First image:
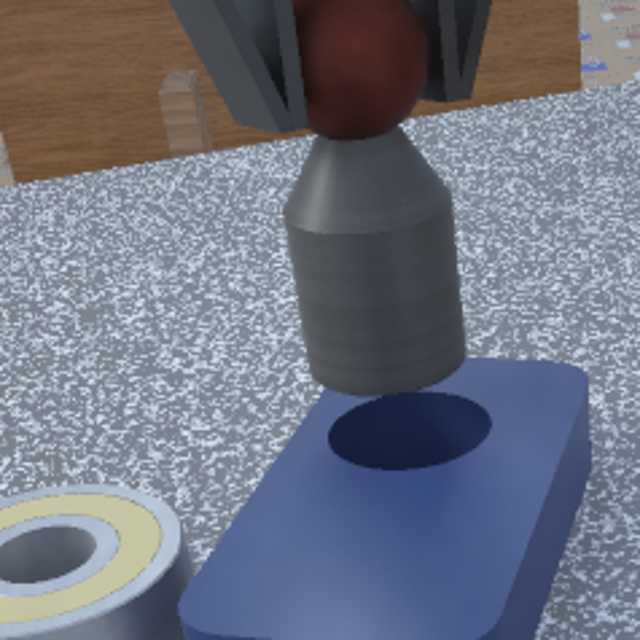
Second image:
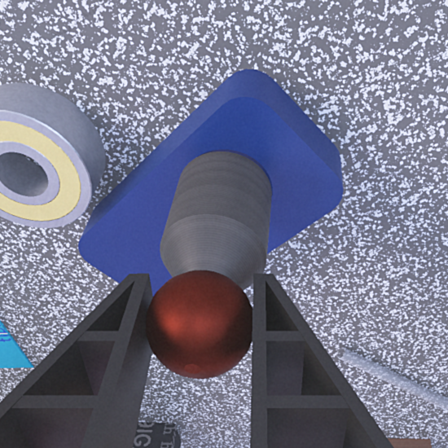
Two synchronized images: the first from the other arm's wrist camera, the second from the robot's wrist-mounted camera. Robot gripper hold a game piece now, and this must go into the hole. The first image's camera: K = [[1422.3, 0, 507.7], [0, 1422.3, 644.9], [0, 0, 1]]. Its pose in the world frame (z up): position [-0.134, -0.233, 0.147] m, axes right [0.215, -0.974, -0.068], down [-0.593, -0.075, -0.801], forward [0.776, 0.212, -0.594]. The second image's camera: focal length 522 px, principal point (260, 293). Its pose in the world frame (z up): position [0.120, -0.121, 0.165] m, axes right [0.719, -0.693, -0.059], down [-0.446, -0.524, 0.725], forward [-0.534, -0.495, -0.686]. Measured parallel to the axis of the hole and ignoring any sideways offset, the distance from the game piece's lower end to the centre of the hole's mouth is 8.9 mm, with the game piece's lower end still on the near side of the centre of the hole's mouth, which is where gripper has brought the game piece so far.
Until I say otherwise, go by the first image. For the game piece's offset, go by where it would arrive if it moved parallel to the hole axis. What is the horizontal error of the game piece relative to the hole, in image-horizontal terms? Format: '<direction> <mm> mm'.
left 2.0 mm

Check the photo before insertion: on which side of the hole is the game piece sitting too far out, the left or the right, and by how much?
The left, 2.0 mm

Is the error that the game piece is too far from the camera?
Yes

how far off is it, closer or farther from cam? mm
farther, 5.4 mm
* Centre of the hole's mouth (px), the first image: (409, 429)
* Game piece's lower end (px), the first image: (388, 361)
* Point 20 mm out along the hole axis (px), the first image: (394, 304)
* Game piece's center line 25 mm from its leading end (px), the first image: (366, 198)
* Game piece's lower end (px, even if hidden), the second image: (225, 191)
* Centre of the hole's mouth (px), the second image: (227, 189)
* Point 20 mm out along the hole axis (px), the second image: (218, 237)
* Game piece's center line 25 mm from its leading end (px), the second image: (213, 258)
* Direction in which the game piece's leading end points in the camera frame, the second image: [0.06, -0.73, 0.68]
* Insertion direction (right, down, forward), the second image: [0.06, -0.73, 0.69]
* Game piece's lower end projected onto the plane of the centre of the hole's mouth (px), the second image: (228, 171)
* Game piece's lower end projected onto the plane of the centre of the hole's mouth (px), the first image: (394, 414)

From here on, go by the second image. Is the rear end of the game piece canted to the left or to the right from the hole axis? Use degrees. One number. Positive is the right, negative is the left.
-0.2
